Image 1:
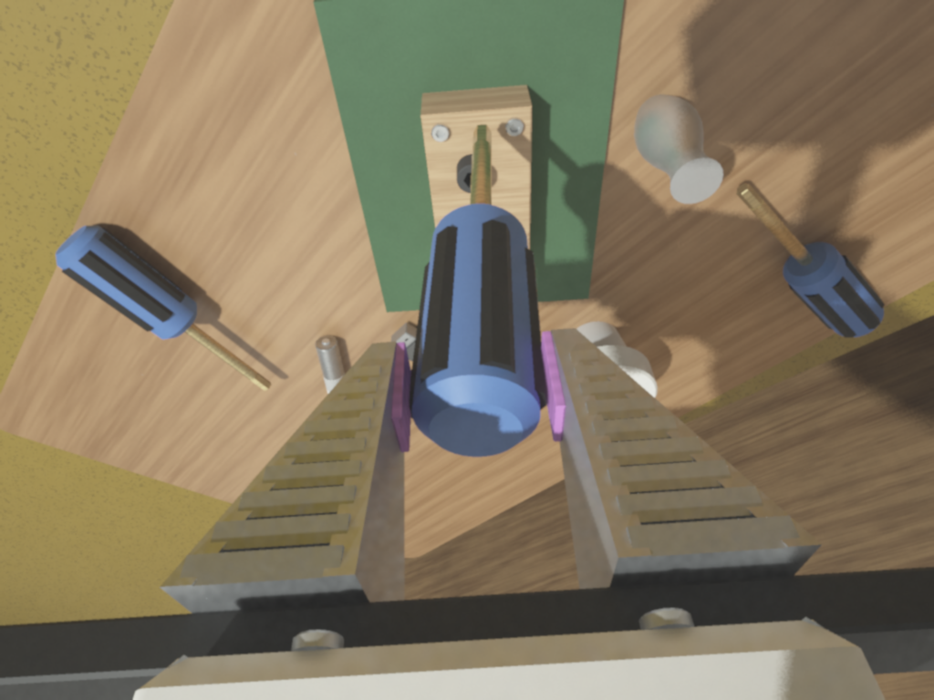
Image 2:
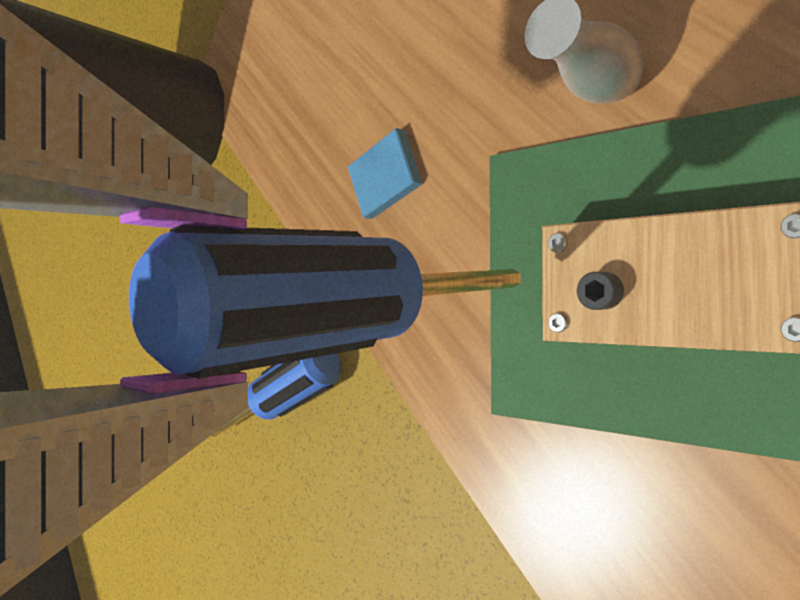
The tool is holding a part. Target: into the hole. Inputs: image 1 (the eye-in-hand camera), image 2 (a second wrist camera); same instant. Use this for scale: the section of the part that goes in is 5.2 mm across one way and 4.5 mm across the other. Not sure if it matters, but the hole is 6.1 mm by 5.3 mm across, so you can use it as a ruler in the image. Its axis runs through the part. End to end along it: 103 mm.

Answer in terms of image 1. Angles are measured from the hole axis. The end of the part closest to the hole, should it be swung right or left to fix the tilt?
It should be swung left.
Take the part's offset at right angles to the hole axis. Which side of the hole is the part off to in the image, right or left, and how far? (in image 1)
Right, 4.0 mm
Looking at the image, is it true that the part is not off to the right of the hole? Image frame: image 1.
No
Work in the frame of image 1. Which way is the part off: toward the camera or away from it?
Toward the camera, 19.6 mm.
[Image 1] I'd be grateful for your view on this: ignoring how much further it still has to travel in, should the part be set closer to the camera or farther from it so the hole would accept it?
farther
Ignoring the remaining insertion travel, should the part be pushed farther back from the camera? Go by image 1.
Yes.
